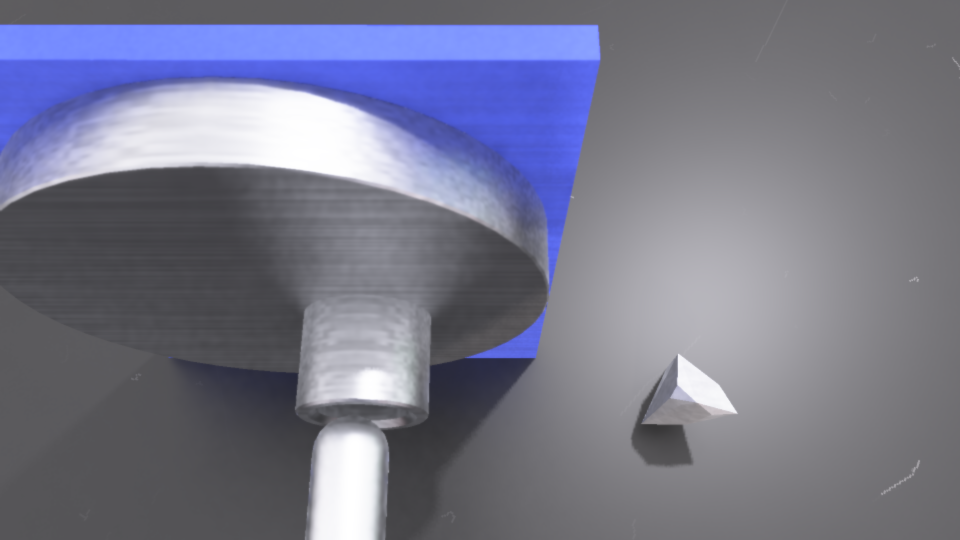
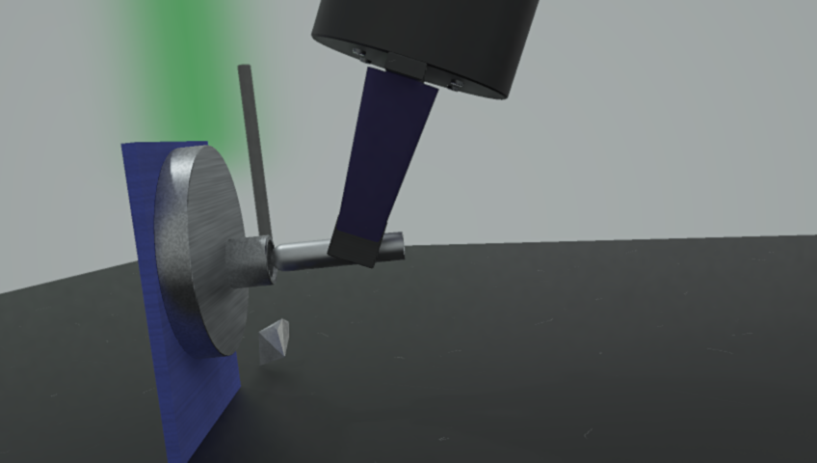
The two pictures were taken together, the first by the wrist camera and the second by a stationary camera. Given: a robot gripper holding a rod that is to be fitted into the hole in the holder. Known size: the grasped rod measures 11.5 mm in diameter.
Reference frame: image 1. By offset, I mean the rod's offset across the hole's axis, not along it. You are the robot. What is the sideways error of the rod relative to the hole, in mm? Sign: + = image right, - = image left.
-1 mm
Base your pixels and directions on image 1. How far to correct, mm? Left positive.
-1 mm
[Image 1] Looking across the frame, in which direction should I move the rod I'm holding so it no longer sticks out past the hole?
To the right.
